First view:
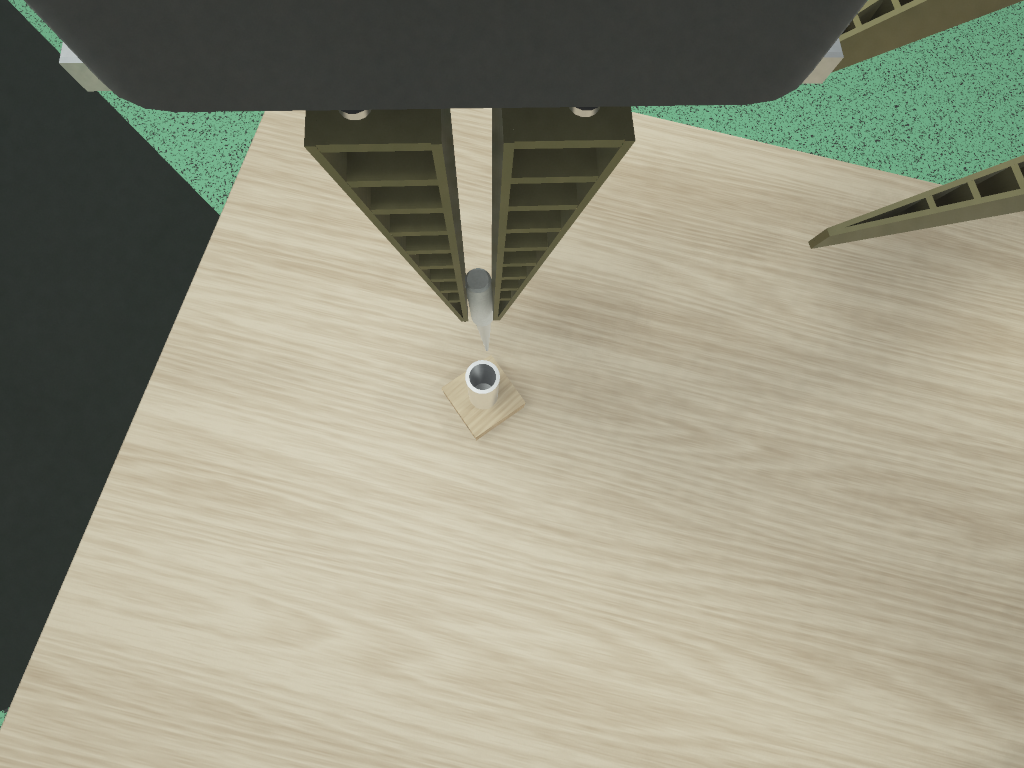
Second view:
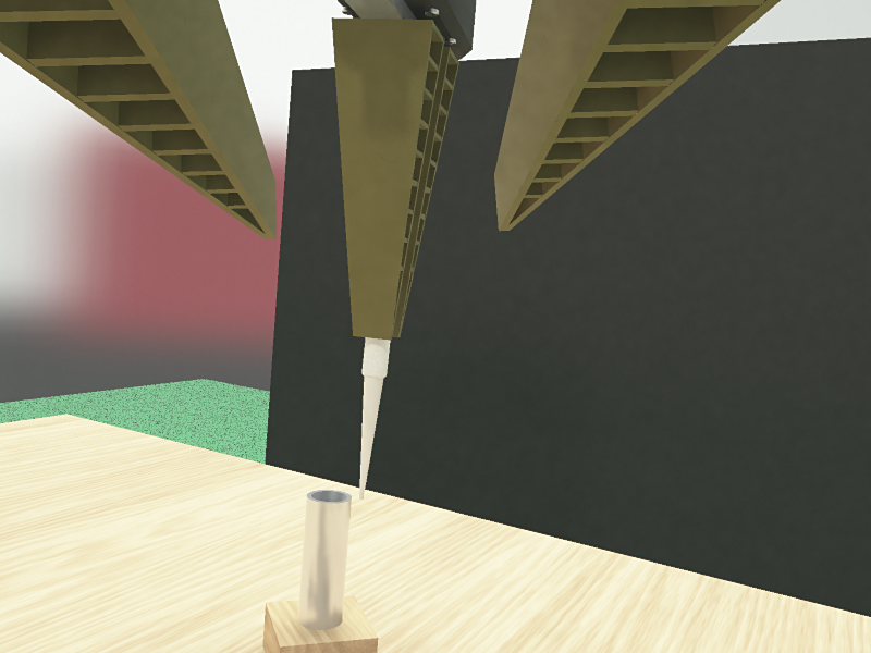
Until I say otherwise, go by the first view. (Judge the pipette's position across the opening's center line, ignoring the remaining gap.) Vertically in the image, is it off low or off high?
High
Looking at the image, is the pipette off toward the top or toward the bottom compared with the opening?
It's off toward the top of the image.
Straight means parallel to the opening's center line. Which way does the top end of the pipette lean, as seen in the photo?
Left
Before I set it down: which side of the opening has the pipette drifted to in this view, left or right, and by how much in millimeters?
Right, 2.2 millimeters
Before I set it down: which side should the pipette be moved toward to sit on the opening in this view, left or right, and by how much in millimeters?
Left, 2.2 millimeters
